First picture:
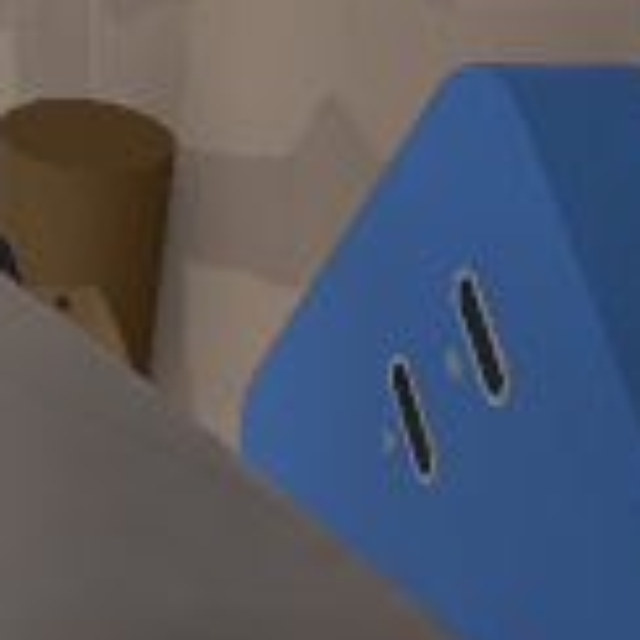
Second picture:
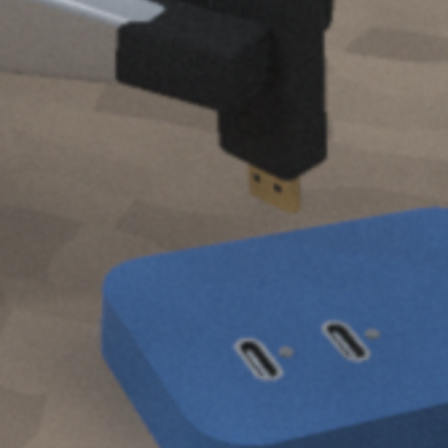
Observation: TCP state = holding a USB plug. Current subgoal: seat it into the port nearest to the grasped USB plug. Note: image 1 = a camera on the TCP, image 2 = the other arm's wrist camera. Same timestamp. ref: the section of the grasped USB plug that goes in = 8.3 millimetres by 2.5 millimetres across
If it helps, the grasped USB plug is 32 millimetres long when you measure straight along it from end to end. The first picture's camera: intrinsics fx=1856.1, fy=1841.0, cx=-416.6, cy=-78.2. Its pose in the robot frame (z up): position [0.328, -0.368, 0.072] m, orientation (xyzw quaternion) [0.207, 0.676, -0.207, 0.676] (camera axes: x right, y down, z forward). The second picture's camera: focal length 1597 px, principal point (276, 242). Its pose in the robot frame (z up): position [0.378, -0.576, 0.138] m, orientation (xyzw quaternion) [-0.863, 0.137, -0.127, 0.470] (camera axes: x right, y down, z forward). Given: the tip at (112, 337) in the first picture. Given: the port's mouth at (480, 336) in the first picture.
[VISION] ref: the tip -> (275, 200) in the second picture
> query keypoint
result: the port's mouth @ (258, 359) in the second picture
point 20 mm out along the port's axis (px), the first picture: (187, 336)
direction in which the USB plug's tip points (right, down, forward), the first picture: [0.99, 0.09, 0.11]
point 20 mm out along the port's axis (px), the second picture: (271, 234)
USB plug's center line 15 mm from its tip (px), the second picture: (270, 99)
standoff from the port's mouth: 25 mm
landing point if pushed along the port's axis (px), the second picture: (258, 359)
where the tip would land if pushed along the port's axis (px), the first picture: (480, 337)
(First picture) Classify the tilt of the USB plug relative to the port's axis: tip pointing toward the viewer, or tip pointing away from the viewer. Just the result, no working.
away
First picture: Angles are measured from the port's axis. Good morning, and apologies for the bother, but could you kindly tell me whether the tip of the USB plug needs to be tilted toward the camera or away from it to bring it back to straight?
Toward
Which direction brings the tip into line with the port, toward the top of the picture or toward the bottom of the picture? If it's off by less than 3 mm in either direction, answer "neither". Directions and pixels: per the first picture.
neither
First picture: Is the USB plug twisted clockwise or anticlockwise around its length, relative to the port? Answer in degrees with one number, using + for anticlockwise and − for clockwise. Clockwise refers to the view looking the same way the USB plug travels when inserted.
+20
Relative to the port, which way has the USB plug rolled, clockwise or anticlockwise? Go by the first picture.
anticlockwise
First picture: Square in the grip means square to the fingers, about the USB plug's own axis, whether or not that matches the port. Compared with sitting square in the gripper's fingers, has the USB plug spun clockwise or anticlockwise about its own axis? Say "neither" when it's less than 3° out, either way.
clockwise
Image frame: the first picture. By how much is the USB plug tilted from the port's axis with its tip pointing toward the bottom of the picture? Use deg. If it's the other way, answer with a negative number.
+3
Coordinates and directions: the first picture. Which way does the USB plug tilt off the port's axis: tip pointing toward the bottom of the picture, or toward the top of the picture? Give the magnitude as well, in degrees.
3° down
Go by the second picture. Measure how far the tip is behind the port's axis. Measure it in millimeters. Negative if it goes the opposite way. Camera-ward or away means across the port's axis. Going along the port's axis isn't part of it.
0
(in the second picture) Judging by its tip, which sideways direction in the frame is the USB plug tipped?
Right
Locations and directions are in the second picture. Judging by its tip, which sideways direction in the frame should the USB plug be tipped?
Left
